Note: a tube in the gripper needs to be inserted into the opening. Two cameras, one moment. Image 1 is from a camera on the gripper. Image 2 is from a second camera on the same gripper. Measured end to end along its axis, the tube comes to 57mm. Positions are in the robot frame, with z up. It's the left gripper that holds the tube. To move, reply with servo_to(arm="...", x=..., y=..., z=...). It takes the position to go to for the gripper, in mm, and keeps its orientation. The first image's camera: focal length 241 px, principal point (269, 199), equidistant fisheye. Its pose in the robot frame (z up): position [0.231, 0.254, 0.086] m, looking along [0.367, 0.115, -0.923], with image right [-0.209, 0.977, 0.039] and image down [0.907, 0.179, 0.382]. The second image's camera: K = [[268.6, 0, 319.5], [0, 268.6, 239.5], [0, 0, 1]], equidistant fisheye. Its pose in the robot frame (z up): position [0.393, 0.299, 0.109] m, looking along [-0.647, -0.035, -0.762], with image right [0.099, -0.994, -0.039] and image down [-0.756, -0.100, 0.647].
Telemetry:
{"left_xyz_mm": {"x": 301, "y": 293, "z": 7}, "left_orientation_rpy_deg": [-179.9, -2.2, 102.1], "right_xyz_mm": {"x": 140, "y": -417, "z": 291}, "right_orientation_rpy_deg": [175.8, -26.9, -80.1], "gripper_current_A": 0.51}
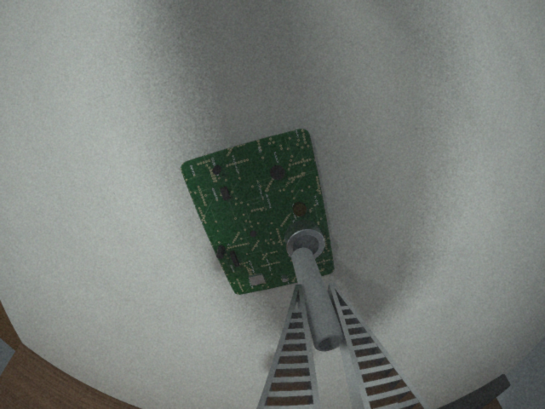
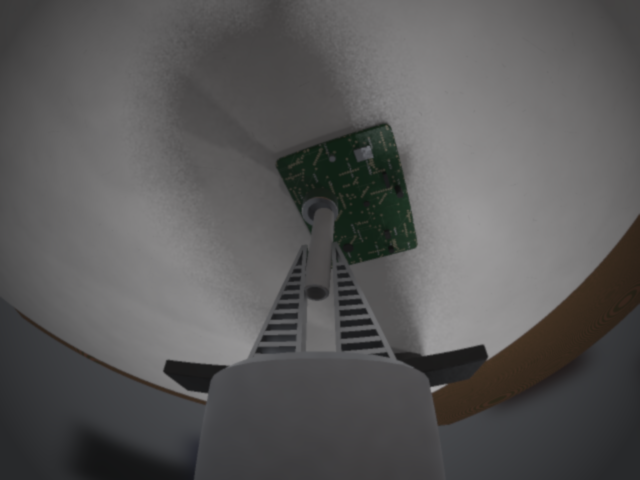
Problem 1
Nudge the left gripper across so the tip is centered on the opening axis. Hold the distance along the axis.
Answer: servo_to(arm="left", x=298, y=296, z=7)
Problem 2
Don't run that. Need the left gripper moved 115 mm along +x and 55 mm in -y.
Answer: servo_to(arm="left", x=416, y=238, z=7)
